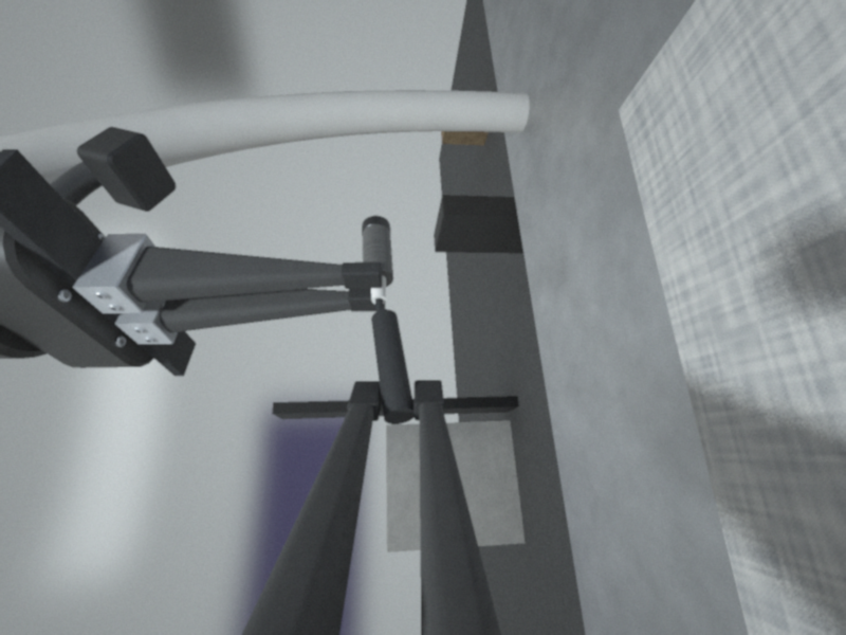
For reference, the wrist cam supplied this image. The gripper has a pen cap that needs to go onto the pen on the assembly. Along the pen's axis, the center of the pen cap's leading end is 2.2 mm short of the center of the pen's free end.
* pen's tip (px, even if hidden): (379,314)
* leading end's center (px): (384,317)
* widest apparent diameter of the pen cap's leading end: 26 px
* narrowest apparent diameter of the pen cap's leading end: 17 px
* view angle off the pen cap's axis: 48.6°
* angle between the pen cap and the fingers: 30.3°
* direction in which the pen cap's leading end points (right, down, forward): [-0.18, -0.74, 0.65]
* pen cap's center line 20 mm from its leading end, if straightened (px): (386,359)
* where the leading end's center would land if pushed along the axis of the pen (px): (384,313)
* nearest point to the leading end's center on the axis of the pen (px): (379,319)

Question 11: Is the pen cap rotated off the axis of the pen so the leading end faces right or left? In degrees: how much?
4.5° left

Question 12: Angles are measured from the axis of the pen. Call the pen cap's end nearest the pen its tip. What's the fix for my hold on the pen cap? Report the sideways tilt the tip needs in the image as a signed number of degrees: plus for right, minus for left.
4.5°

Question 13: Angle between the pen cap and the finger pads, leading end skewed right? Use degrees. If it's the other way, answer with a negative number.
-9.4

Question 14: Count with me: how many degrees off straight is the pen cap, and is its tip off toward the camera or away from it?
6.1 degrees, away from the camera.

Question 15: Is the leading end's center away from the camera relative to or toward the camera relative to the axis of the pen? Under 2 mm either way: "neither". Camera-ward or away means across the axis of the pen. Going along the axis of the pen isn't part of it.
neither
